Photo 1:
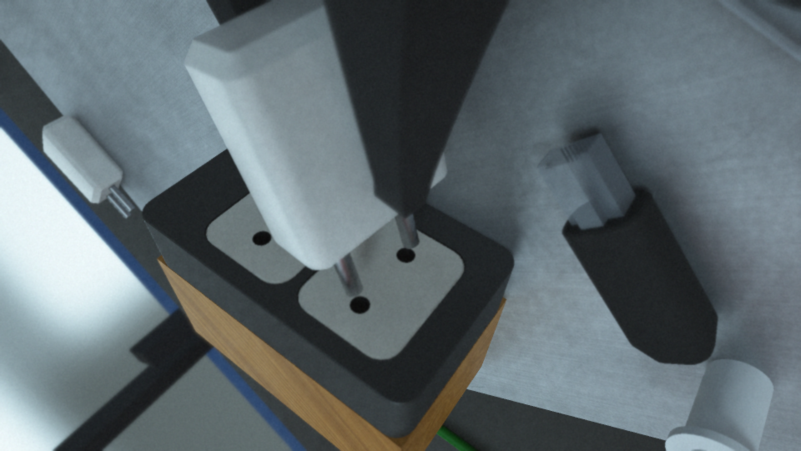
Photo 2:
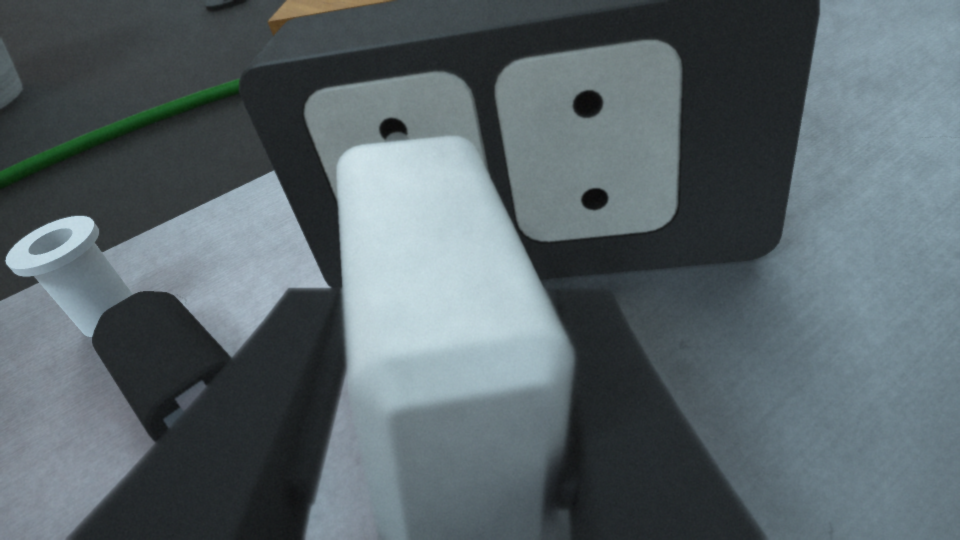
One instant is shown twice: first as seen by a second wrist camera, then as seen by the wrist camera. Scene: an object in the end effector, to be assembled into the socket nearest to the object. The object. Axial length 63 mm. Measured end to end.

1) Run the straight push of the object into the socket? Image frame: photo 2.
No. Tilt the object's rear end 13 degrees left and 10 degrees away from the camera, pivoting on its tip. Turn it 10 degrees counterclockwise, as seen from its rear end. Then push it straight in.
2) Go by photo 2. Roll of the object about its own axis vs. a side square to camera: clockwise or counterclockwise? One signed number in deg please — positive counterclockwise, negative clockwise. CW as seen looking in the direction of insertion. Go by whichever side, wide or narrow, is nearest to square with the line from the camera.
-6
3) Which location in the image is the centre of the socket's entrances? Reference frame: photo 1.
(383, 279)
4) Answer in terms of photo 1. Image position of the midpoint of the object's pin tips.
(383, 266)
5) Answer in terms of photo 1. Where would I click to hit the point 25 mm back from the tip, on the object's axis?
(357, 186)
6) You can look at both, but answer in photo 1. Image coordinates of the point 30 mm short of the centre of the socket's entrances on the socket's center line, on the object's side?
(386, 197)
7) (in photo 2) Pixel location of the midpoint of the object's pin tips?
(402, 193)
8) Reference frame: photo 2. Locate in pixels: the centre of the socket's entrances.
(407, 177)
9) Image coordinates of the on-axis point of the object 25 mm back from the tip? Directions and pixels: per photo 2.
(421, 276)
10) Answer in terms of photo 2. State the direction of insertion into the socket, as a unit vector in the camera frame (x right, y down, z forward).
[0.06, -0.66, 0.75]
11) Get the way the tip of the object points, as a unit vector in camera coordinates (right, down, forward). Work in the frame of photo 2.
[-0.21, -0.58, 0.79]
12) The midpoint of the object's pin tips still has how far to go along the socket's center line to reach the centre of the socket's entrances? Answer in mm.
5 mm
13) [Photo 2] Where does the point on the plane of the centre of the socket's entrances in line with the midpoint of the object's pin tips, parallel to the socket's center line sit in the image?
(407, 176)
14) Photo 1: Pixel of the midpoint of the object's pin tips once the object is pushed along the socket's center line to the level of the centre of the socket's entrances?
(383, 279)
